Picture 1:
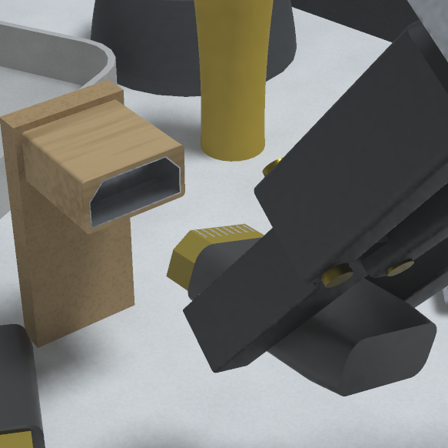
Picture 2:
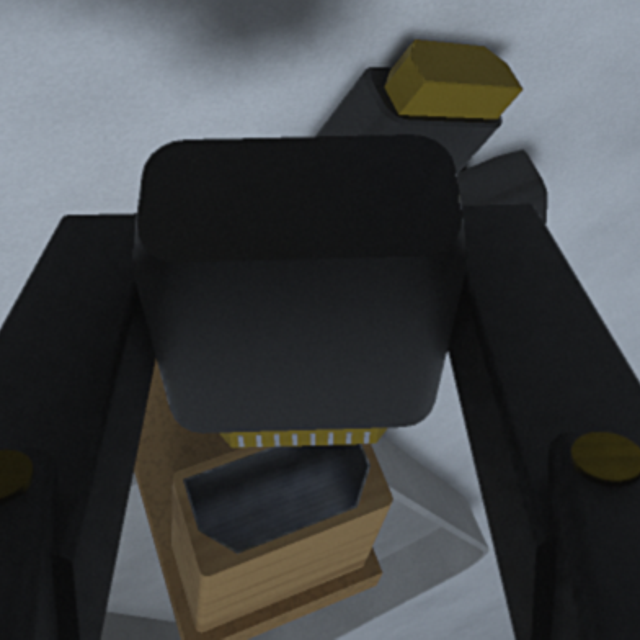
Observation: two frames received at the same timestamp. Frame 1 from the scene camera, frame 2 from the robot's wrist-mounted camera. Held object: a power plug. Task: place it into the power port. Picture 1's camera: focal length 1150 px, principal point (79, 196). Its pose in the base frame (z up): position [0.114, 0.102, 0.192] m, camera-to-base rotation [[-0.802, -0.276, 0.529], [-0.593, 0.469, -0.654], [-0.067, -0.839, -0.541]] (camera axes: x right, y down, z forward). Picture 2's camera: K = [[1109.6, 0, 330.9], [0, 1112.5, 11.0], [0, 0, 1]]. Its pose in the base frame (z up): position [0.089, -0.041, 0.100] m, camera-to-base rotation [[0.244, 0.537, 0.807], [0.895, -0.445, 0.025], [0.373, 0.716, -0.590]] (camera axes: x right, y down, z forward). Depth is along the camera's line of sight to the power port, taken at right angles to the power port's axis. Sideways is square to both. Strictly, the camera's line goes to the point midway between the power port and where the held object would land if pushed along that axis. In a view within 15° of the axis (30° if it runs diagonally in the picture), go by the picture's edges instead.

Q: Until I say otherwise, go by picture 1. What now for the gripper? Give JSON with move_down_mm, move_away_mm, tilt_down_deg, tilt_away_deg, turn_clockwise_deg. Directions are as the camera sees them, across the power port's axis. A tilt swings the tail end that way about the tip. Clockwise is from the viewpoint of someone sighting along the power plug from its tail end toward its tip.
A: {"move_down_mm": 0.0, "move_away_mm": 0.0, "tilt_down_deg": 5, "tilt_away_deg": -4, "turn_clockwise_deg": -20}
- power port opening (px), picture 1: (135, 189)
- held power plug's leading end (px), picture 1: (211, 248)
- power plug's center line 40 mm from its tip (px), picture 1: (365, 344)
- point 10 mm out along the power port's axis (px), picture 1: (161, 209)
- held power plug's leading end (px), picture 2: (303, 402)
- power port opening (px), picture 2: (283, 488)
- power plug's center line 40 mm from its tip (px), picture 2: (300, 227)
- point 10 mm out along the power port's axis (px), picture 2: (290, 460)
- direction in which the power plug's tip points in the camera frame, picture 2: [-0.01, 0.64, 0.77]
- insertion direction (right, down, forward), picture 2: [-0.11, 0.67, 0.74]
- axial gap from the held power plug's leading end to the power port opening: 28 mm
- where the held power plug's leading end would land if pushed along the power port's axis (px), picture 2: (283, 488)
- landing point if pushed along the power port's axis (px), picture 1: (135, 189)
